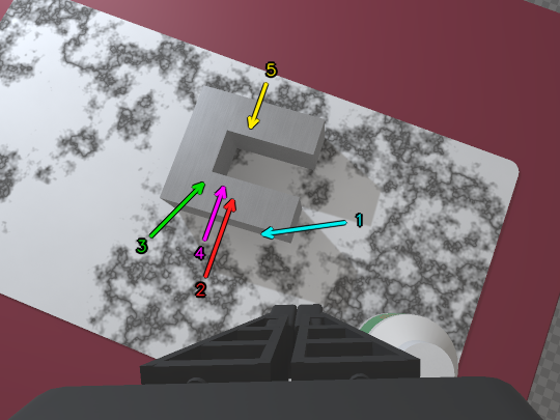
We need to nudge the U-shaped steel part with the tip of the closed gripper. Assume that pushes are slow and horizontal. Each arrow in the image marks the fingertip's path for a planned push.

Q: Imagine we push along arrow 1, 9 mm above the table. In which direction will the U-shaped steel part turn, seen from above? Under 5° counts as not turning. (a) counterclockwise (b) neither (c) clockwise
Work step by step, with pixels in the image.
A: The push goes from (344, 222) to (263, 234).
In the image, it goes mostly left.
The center of mass is at (241, 164). Projected to the push's height, it's at (244, 167).
The push's line passes below the center of mass.
Pushing left, below the center of mass, turns it clockwise.
Answer: c
